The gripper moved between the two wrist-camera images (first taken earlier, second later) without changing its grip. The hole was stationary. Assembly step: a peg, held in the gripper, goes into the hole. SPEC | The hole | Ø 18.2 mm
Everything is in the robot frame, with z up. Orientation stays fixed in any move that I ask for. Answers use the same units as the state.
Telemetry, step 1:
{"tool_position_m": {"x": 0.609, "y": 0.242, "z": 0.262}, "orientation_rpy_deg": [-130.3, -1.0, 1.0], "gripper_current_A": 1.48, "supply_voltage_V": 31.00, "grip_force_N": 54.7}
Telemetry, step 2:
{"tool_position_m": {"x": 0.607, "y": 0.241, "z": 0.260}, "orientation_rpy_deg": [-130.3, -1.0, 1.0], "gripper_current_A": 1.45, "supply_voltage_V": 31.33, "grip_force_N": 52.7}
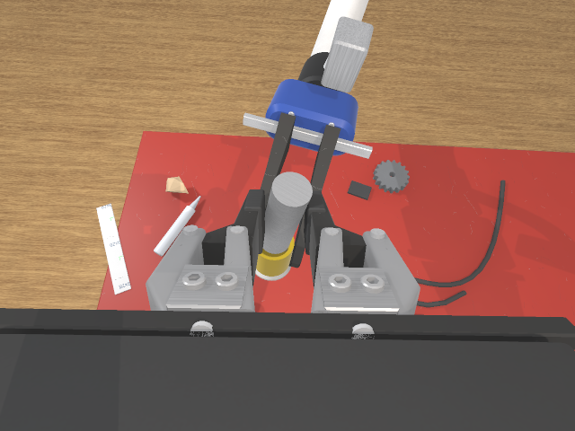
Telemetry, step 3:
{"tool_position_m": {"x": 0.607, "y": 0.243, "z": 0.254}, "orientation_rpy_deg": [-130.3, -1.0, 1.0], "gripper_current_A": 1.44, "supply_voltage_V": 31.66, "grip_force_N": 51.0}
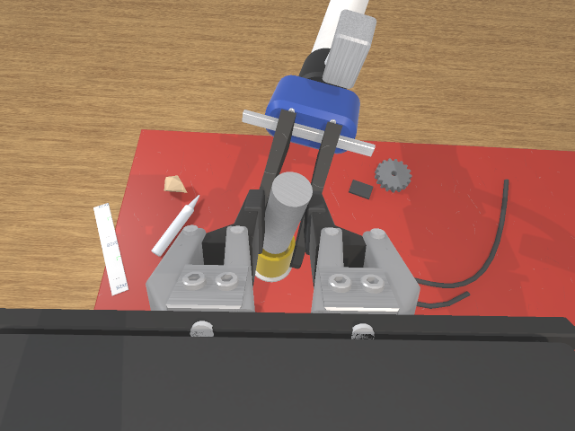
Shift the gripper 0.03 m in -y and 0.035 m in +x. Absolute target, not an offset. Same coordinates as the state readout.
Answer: {"x": 0.642, "y": 0.213, "z": 0.254}
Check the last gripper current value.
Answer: 1.44 A
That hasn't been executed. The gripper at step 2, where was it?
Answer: {"x": 0.607, "y": 0.241, "z": 0.260}
